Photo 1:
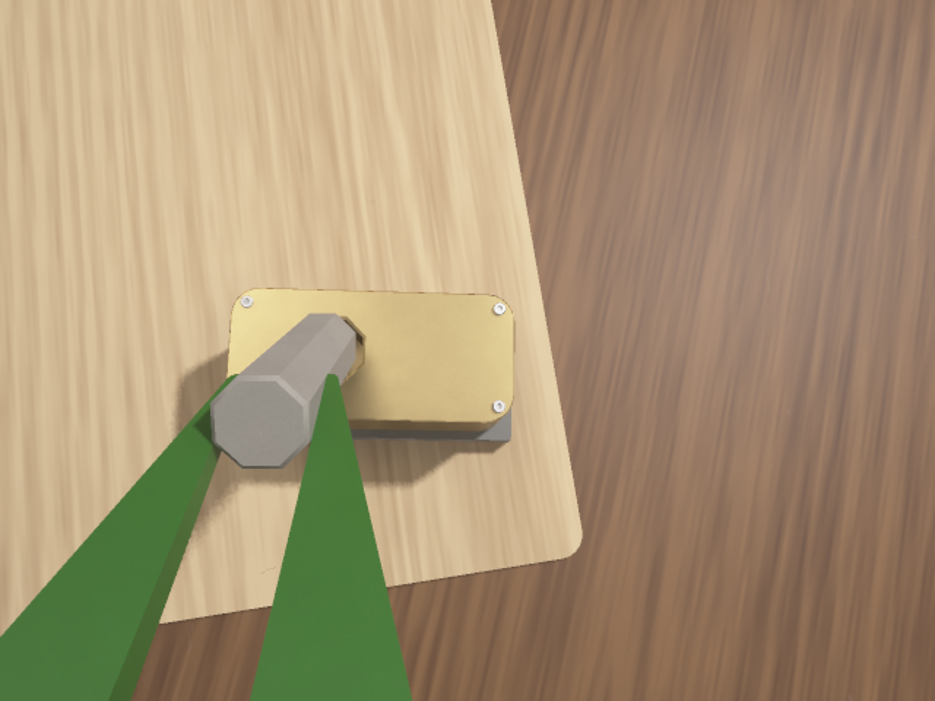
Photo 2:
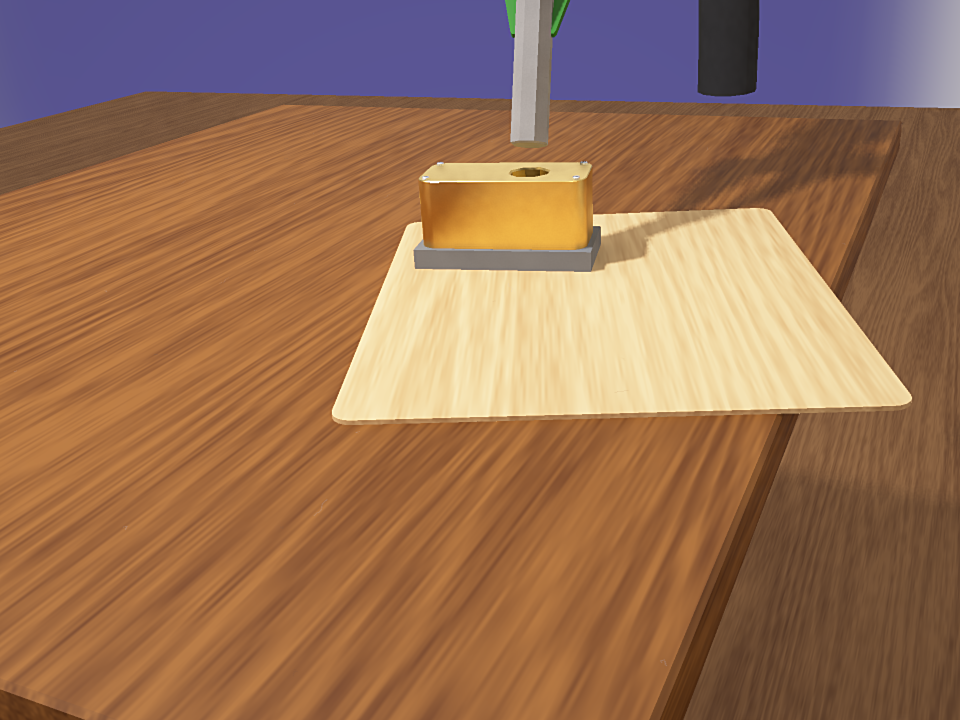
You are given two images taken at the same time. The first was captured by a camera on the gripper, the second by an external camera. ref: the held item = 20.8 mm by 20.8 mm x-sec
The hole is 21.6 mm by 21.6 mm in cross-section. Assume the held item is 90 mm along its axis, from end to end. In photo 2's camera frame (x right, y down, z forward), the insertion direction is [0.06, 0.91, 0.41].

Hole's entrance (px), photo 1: [331, 349]
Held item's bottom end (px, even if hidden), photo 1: [324, 344]
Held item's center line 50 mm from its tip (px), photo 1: [295, 379]
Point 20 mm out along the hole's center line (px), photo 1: [323, 337]
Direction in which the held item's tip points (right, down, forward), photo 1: [-0.03, -0.19, 0.98]
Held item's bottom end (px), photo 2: [529, 145]
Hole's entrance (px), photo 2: [529, 172]
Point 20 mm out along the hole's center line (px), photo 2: [528, 137]
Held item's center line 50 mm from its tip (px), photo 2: [532, 57]
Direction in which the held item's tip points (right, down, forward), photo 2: [-0.04, 1.00, 0.06]
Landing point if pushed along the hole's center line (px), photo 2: [530, 171]
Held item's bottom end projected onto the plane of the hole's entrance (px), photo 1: [330, 352]

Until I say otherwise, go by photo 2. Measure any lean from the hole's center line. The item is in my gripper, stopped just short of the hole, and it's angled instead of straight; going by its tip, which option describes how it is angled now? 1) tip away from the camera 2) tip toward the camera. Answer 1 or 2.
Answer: 2

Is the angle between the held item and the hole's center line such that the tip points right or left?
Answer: Left

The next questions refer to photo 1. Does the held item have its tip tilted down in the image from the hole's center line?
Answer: No

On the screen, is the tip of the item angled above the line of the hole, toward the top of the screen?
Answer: Yes
